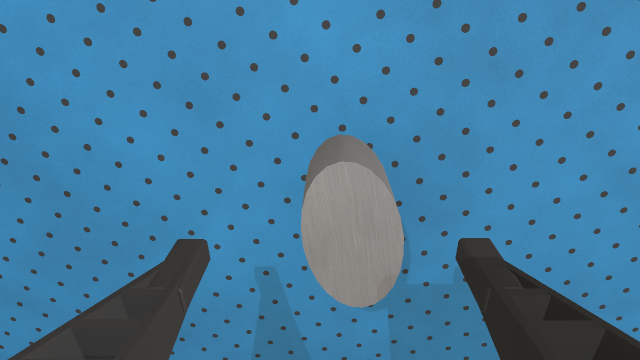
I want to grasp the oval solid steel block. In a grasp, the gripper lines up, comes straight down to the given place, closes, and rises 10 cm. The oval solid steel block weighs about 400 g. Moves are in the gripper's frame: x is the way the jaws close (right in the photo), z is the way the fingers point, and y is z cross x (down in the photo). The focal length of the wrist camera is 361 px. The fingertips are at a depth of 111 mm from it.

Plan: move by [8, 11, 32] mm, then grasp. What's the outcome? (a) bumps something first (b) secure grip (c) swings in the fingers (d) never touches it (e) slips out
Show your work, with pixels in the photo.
Open fingertips: [257, 223] and [448, 222]
Their height above the table: 15 mm
Way in: clear.
The fingers overlap it by 12 mm from their tips.
Width at the pads: 37 mm
Once gripped, the pads press on it head-on.
Weight: about 400 g
Center of mass: [350, 222], 0 mm horizontally from the middle of where it's gripped
The pads can hold that.
Answer: b

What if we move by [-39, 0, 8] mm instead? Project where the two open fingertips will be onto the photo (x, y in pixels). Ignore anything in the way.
[99, 235] and [327, 234]
